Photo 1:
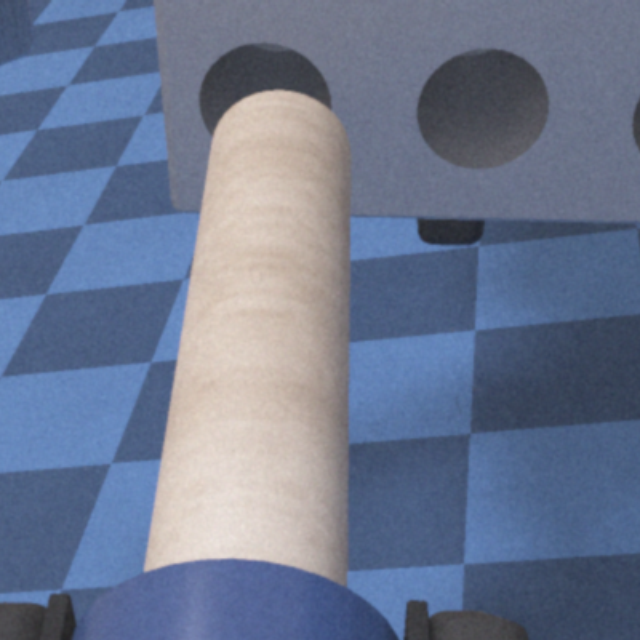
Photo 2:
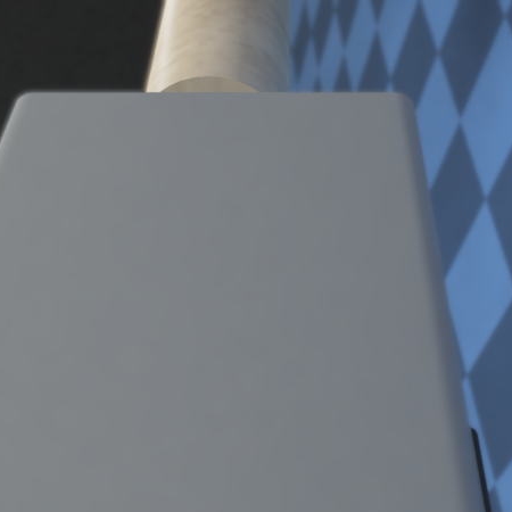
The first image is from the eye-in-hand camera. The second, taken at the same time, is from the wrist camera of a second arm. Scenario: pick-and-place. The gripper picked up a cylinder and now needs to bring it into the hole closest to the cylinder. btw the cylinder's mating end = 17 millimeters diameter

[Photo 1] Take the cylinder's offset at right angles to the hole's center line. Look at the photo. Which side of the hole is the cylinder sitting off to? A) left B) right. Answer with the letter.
B

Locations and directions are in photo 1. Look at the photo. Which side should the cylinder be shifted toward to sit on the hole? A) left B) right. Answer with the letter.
A

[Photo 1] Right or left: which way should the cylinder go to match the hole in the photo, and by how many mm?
Left, 2.6 mm

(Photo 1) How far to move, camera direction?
2.3 mm away from the camera.
